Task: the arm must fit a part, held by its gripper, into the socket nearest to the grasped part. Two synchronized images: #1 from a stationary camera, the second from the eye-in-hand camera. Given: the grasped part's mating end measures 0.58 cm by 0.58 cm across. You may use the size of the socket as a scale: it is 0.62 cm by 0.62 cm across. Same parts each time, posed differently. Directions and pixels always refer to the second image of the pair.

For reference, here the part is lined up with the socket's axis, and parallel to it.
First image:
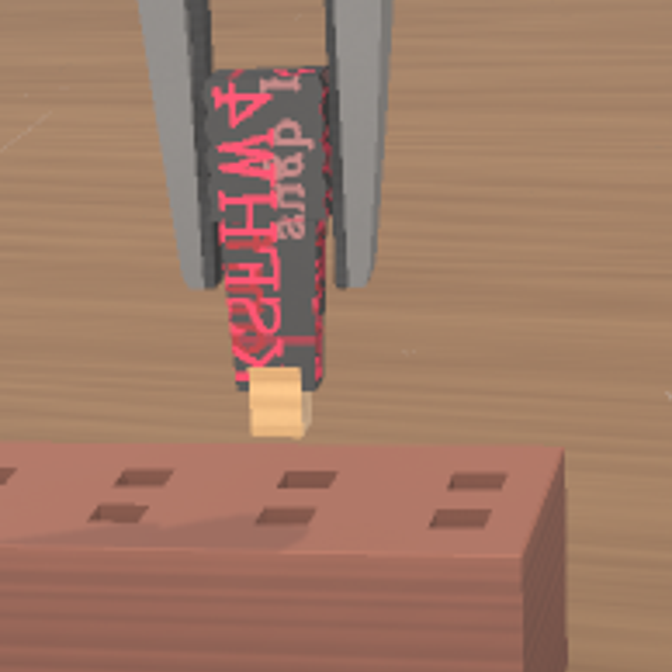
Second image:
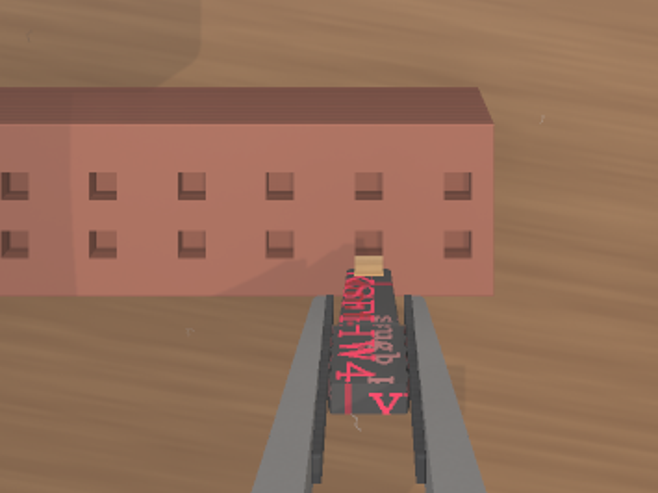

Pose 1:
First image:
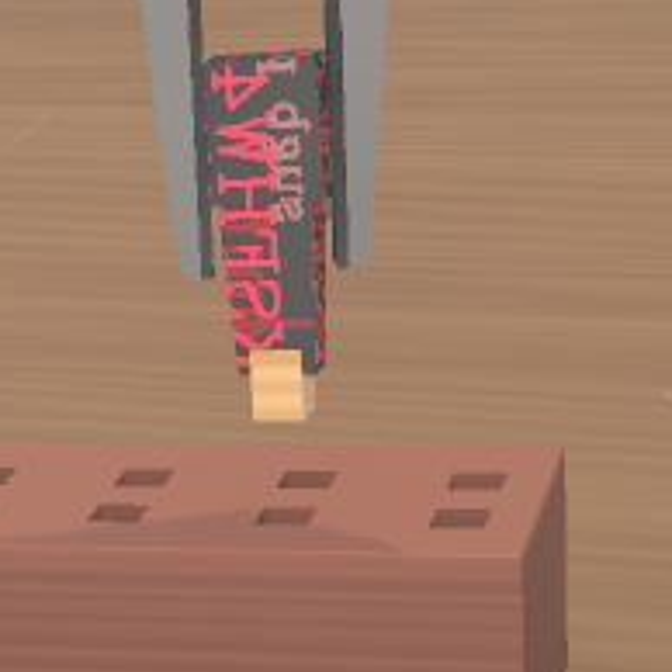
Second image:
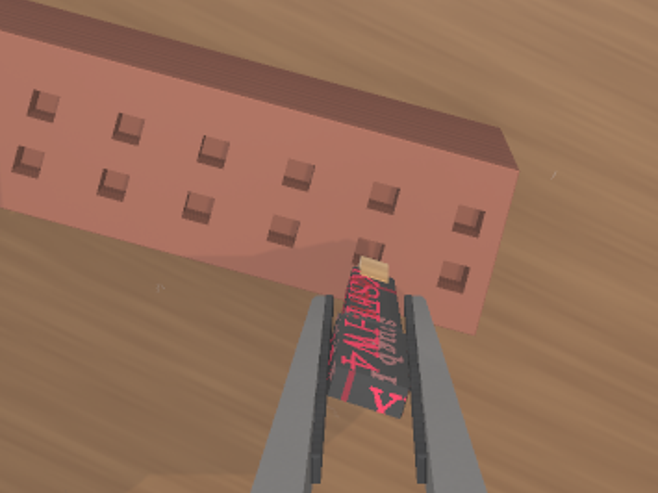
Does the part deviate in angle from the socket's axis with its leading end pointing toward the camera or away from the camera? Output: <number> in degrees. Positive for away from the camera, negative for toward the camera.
3
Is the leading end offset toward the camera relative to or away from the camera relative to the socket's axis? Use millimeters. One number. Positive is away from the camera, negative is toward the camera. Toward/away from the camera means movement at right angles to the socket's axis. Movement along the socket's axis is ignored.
-1.9
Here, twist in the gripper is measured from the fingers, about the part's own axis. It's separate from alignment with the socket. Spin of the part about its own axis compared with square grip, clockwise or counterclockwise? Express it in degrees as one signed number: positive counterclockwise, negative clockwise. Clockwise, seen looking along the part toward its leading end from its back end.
-17
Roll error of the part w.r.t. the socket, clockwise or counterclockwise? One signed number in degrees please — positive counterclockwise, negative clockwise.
-2
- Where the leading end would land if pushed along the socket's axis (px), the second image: (370, 245)
